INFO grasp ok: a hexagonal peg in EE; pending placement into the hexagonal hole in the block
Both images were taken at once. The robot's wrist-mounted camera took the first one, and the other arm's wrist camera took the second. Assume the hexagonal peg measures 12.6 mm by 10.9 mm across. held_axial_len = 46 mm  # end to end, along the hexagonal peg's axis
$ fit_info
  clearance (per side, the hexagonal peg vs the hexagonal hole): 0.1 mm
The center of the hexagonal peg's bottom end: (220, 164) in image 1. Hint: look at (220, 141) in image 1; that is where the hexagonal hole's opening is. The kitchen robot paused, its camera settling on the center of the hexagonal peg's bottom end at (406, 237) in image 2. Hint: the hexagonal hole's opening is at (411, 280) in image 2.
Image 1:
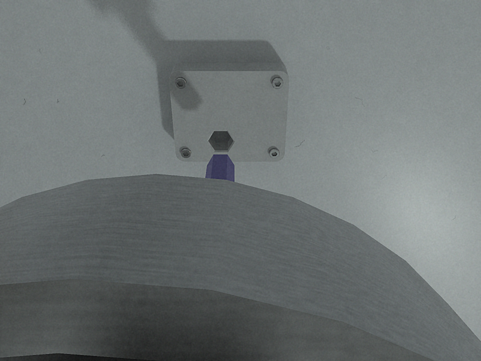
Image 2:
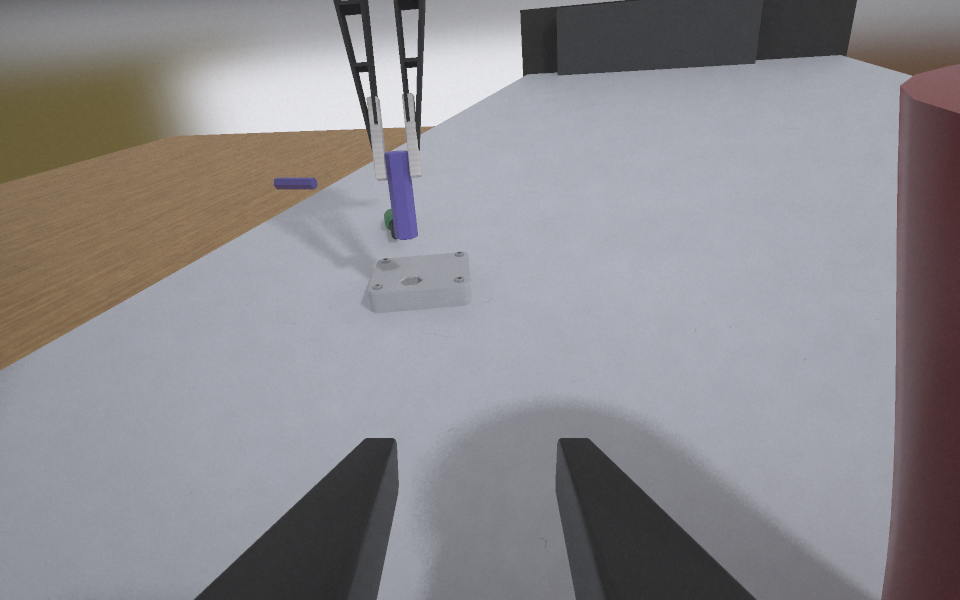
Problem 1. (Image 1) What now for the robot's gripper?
Swing the hexagonal peg's back end 6° farther from the camera, pivoting on its tip. Move the hexagonal peg 0.8 mm left and 1.3 mm farther from the camera. Then guide it straight in.
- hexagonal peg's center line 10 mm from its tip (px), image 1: (220, 174)
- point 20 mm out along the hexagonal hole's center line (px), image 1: (219, 161)
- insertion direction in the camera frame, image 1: [0.00, -0.54, 0.84]
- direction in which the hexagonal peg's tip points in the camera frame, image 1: [-0.01, -0.45, 0.89]
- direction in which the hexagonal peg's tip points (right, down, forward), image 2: [0.08, 0.93, 0.35]
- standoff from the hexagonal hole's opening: 25.1 mm
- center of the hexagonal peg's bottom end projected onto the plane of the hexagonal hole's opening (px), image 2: (413, 279)
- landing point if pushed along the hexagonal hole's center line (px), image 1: (222, 139)

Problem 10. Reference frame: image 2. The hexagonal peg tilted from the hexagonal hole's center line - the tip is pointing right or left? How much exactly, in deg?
left, 1°
